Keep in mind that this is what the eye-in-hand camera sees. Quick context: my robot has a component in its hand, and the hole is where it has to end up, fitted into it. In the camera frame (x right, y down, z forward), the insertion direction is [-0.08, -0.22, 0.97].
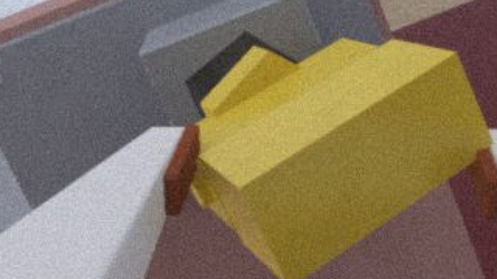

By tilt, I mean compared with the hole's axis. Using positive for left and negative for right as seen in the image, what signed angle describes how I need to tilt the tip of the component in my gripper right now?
-20°

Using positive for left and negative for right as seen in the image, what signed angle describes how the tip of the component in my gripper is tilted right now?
20°

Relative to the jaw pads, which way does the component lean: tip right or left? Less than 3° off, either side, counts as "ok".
left

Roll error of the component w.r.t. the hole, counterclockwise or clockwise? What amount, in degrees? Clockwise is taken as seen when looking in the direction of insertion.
counterclockwise, 3°

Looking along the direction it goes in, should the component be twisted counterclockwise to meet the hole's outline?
No.

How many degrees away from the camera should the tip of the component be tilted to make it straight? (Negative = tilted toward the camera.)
-7°
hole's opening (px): (250, 96)
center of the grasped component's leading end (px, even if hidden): (251, 104)
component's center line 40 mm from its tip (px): (345, 150)
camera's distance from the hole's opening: 16.8 cm
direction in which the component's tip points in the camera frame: [-0.41, -0.07, 0.91]
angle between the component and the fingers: 28°
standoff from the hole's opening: 4.7 mm
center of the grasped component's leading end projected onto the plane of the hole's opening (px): (251, 96)
